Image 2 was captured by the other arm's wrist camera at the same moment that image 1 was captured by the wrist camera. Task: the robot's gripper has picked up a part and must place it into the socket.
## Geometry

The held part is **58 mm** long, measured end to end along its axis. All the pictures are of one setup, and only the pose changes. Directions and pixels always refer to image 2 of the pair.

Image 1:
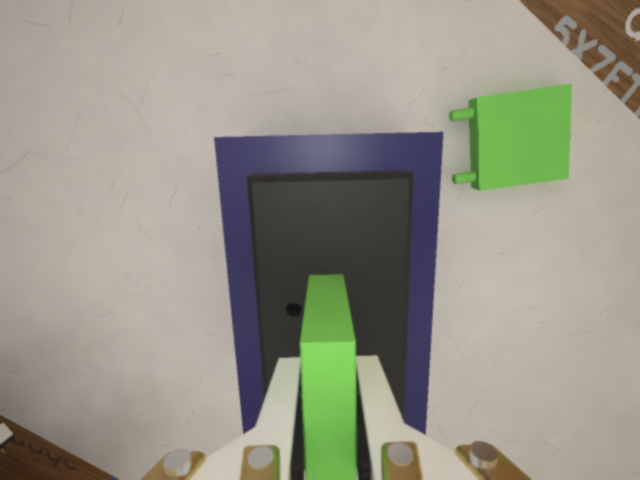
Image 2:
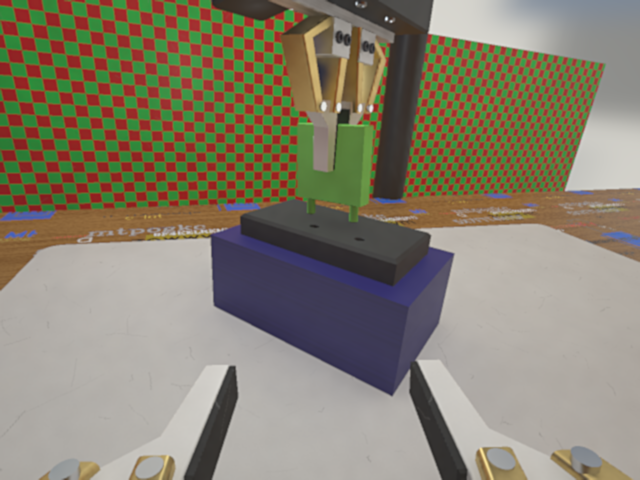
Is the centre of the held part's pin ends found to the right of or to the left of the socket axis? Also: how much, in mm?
3.9 mm left
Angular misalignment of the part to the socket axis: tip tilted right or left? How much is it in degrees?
3° right
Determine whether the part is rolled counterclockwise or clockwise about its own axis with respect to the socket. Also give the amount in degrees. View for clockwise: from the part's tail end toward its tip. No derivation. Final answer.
0°
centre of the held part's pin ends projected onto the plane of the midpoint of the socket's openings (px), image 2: (330, 223)

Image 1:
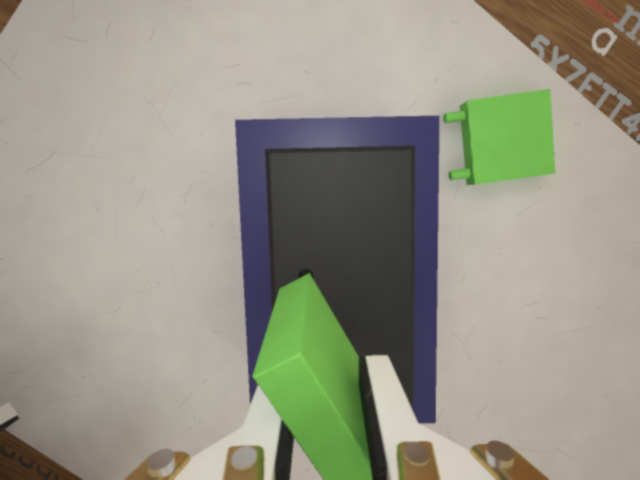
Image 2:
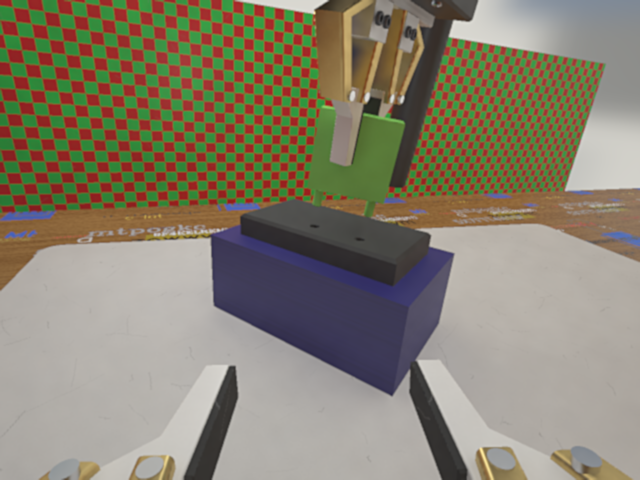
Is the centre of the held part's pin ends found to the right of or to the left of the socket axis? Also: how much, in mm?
2.3 mm right
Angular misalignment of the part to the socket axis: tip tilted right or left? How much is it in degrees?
6° left
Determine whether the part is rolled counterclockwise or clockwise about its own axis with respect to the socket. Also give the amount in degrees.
27° counterclockwise
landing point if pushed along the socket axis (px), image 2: (340, 228)
